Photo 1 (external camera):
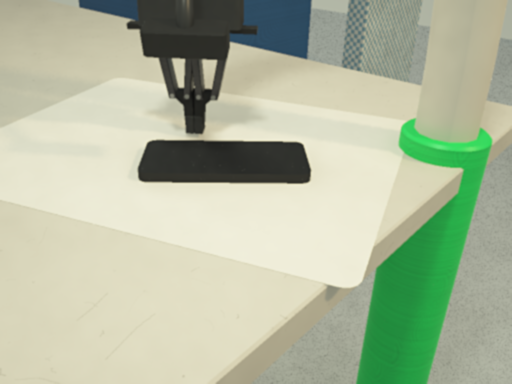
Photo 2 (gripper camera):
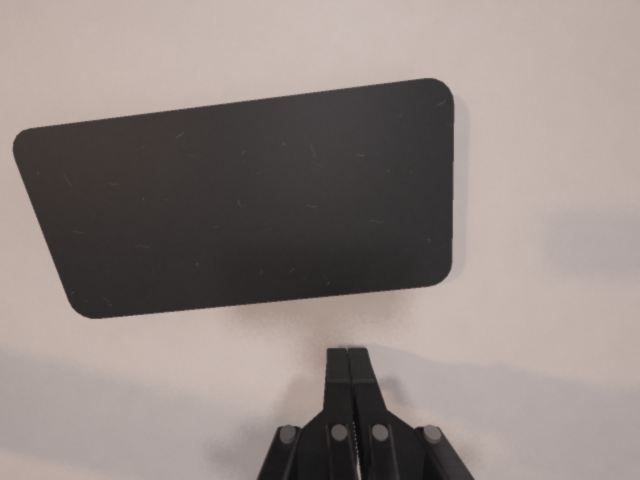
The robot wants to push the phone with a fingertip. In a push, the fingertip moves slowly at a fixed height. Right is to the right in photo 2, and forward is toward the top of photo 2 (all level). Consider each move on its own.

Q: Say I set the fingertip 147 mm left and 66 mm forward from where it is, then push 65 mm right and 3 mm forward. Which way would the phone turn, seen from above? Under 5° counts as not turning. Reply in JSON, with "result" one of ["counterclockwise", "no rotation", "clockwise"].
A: {"result": "no rotation"}

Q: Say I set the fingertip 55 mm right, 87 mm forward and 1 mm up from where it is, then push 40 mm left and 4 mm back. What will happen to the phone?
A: It slides along with almost no turn.

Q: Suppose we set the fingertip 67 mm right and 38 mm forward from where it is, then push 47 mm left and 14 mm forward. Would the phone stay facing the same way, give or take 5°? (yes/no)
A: yes

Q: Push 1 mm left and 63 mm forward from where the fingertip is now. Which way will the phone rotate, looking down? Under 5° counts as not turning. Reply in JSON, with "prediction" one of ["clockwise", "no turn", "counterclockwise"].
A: {"prediction": "counterclockwise"}

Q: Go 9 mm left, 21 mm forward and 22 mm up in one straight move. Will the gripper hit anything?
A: No

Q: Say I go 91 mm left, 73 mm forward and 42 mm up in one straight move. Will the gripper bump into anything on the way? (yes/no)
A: no

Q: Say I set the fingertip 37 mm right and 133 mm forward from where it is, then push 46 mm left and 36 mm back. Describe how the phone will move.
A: It slides, and turns clockwise by about 15° (seen from above).

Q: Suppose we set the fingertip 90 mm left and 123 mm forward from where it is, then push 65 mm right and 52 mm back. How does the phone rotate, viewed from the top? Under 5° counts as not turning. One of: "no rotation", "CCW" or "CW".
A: CW

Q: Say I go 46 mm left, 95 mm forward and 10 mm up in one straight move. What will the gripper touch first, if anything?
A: The phone

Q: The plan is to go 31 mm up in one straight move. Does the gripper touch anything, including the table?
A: No.
